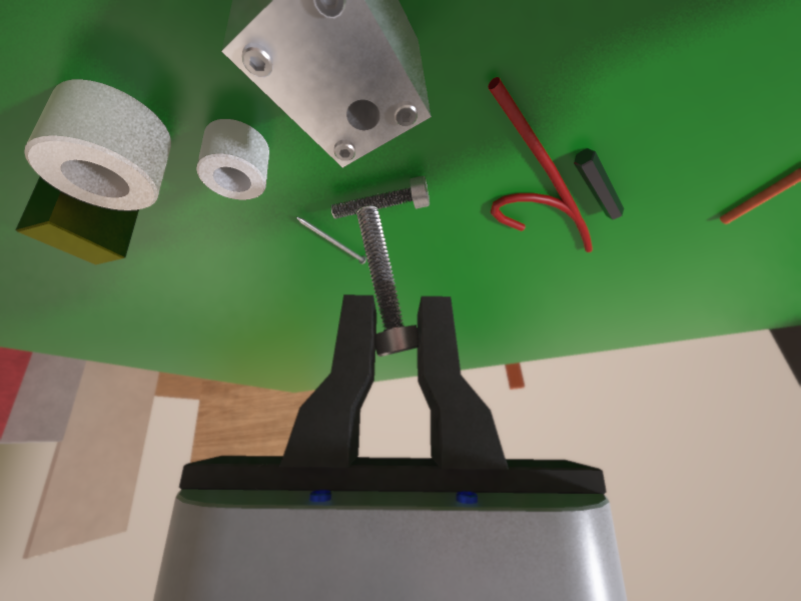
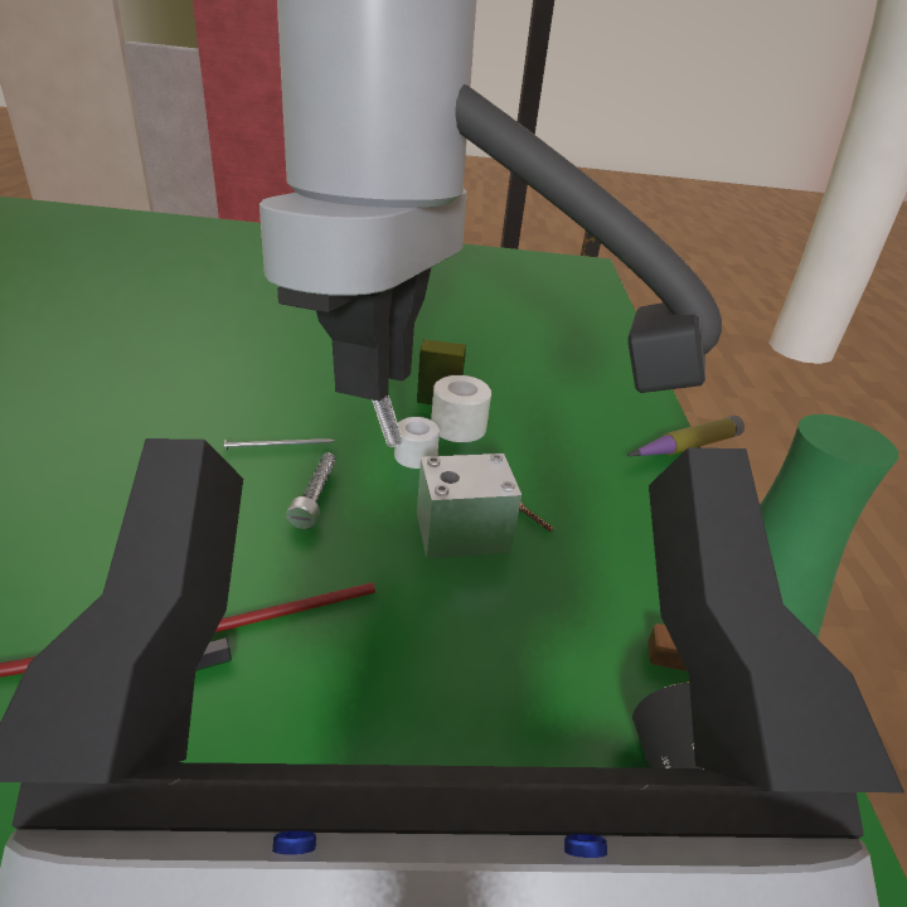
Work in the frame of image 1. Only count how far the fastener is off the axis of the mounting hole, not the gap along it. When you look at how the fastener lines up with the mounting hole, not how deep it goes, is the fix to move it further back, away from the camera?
No

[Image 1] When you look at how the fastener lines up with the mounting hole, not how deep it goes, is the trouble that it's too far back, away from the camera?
Yes

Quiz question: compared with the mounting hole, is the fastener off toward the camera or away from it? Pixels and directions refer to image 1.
Away from it

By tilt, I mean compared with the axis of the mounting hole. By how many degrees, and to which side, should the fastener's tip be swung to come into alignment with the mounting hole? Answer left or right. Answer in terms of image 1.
9 degrees, right

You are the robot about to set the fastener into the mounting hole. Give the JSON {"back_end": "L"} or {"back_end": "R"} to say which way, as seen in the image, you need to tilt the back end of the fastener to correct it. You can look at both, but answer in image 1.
{"back_end": "L"}

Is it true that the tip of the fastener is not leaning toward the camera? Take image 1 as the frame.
No

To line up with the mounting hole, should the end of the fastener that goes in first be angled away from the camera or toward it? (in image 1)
away

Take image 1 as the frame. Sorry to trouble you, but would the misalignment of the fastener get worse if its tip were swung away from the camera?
No
